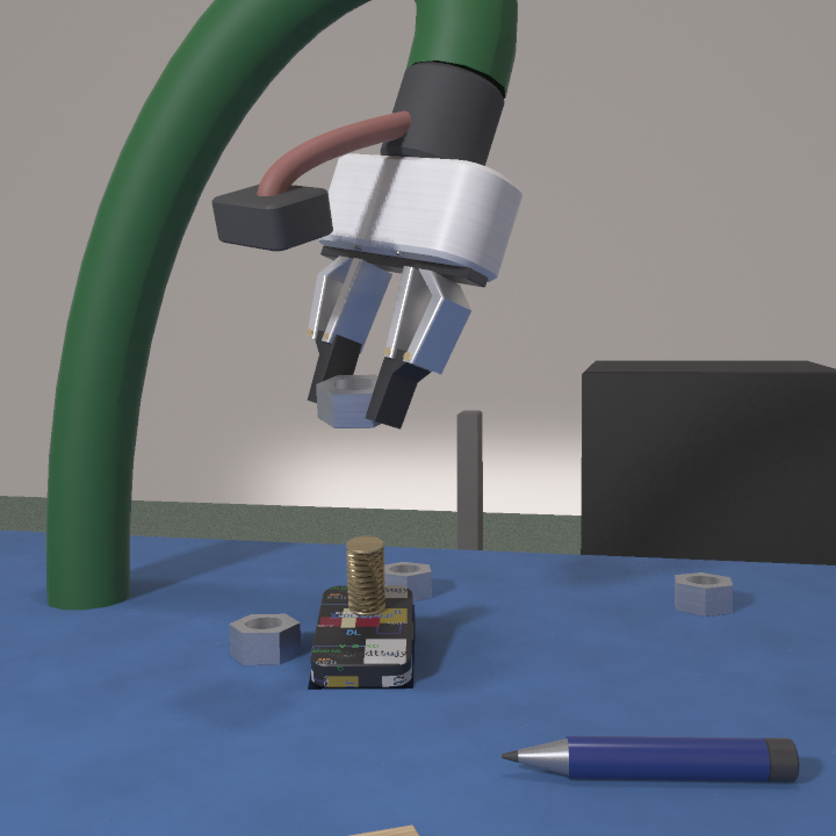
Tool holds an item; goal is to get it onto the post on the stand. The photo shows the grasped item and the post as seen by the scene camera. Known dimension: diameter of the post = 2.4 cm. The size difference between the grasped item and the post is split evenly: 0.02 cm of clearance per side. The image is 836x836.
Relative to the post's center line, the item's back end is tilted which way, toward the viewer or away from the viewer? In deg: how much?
0 deg
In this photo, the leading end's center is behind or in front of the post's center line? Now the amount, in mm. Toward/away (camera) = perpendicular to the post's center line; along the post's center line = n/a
in front, 8 mm
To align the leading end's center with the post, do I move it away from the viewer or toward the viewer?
away
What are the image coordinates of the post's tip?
(365, 543)
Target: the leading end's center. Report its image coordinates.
(355, 417)
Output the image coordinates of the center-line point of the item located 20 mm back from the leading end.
(354, 384)
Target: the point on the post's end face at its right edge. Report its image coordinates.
(382, 542)
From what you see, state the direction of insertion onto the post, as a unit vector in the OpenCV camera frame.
[0.01, 0.95, 0.31]
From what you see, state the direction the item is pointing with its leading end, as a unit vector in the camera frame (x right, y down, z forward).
[0.01, 0.95, 0.31]
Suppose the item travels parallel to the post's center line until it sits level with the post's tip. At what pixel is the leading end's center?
(359, 549)
